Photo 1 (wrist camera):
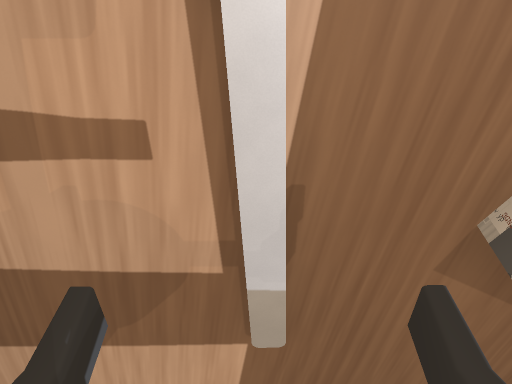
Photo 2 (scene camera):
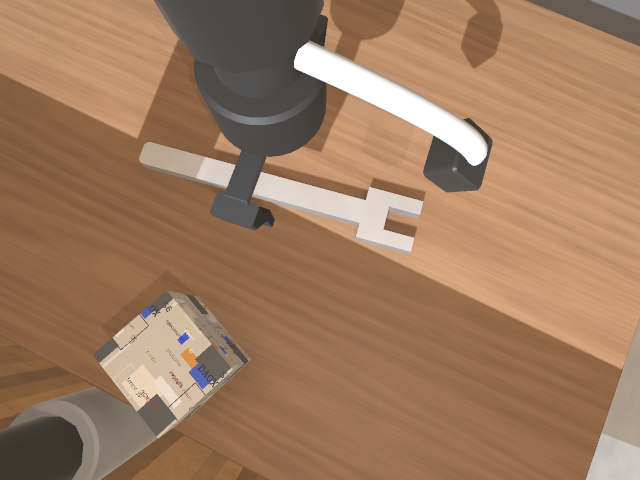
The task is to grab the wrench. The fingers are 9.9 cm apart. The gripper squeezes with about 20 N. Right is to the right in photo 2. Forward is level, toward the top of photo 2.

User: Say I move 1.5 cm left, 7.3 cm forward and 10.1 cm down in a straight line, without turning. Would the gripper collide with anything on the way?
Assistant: Yes.
